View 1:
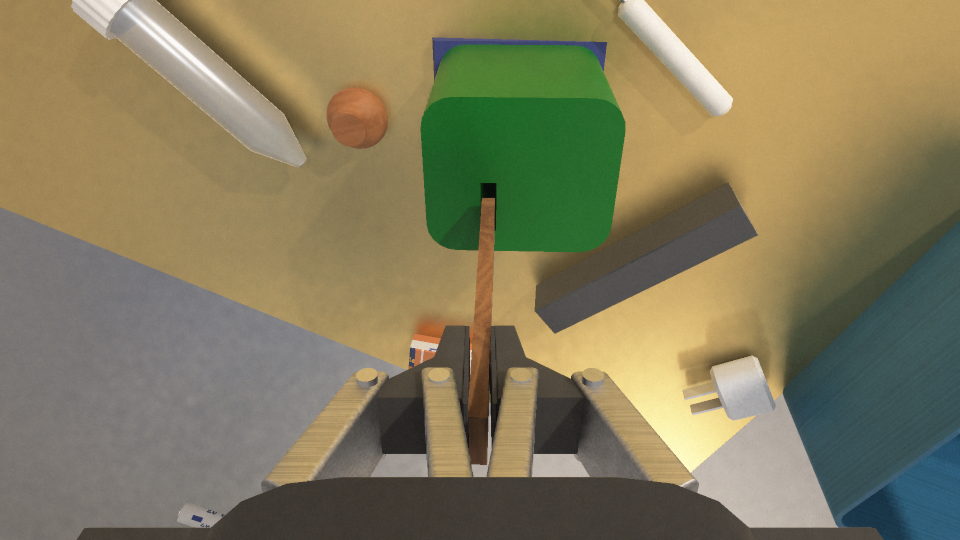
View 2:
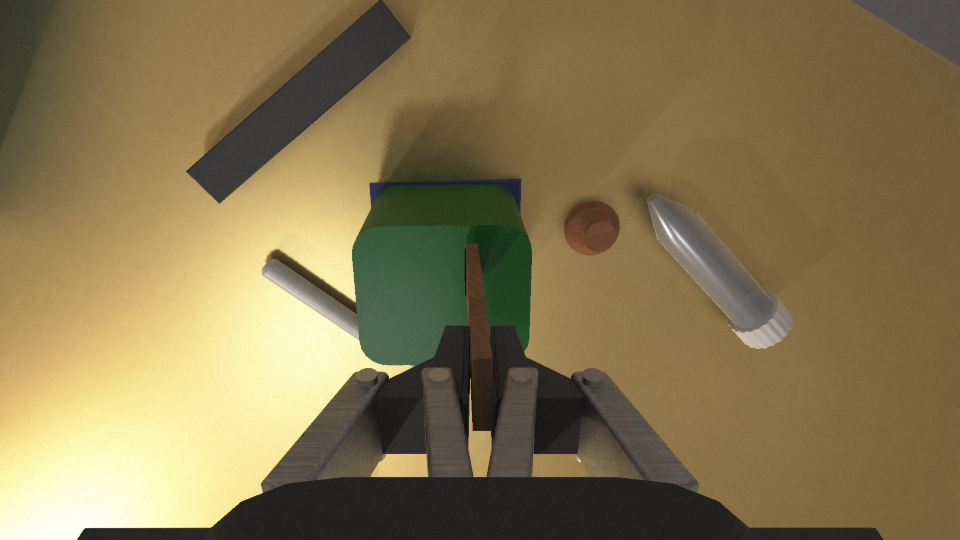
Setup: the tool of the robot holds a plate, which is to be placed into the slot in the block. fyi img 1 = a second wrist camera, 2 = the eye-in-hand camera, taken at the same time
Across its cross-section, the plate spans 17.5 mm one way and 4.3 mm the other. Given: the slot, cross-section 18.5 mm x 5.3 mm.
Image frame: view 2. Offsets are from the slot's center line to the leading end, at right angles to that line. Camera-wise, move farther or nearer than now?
Farther
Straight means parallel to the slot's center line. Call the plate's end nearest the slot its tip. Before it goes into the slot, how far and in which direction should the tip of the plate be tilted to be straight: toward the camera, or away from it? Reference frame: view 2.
4° toward the camera
